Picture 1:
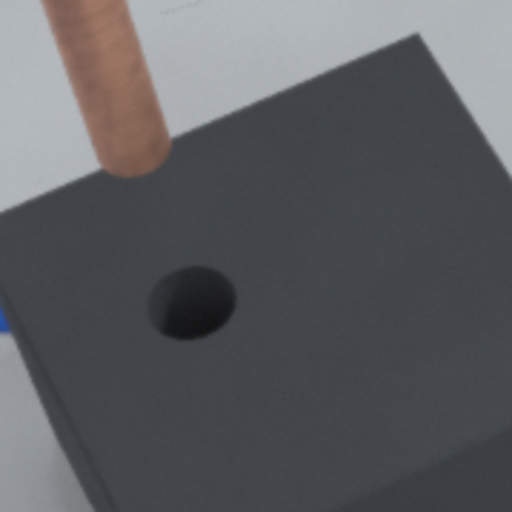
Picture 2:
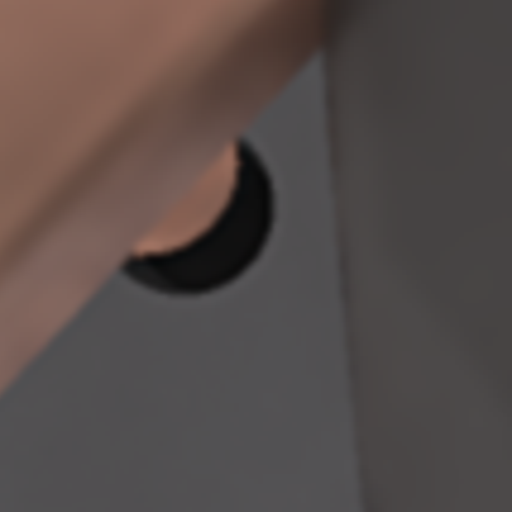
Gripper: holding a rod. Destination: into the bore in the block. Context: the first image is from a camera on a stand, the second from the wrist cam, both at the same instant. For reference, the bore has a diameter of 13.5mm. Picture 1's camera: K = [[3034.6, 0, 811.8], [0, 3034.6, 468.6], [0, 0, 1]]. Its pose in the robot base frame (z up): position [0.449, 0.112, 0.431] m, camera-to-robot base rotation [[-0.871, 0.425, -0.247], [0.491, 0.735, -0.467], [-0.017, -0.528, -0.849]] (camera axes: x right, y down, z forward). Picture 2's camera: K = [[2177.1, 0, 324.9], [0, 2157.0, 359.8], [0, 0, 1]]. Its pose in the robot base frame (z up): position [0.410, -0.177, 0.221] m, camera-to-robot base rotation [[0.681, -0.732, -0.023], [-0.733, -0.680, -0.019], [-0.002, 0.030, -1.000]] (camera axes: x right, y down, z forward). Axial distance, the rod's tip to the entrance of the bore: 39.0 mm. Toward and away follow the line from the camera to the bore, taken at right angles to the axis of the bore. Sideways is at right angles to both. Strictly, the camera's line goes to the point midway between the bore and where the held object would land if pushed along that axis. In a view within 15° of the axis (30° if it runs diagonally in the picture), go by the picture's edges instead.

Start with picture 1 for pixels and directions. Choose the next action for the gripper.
It's lined up and straight, so push it straight in.
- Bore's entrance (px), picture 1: [191, 303]
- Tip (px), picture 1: [133, 146]
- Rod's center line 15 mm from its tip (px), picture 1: [109, 77]
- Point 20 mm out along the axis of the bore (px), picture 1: [165, 223]
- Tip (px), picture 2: [142, 159]
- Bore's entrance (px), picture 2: [184, 205]
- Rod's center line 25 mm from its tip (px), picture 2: [95, 125]
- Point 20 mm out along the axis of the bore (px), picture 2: [163, 193]
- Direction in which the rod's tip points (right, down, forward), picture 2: [0.00, -0.03, 1.00]
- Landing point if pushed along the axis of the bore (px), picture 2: [187, 192]
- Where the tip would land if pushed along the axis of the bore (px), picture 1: [187, 307]
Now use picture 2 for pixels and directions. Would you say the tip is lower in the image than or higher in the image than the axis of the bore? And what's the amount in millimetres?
1 mm higher
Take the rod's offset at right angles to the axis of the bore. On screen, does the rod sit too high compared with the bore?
Yes
